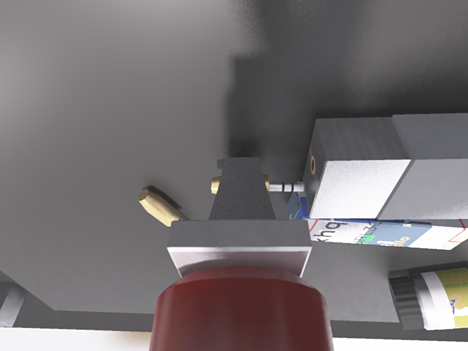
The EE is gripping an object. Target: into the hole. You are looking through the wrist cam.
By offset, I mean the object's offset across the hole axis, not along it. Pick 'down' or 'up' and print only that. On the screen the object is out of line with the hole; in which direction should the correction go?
up

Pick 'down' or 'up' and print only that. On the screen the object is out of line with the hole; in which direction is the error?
down

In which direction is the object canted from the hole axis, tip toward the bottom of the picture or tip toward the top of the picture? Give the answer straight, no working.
Down

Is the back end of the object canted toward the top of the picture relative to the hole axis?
Yes

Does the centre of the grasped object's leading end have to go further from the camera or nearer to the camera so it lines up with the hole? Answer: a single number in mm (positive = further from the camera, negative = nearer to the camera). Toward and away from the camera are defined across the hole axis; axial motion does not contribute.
-10

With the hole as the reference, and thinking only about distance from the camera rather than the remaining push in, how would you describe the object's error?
Further from the camera than the target
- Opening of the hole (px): (312,165)
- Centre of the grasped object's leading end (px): (304,187)
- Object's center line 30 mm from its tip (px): (225,185)
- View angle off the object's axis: 77°
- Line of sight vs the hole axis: 78°
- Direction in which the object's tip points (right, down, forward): [1.00, 0.02, 0.00]
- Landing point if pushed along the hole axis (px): (307,187)
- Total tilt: 3°
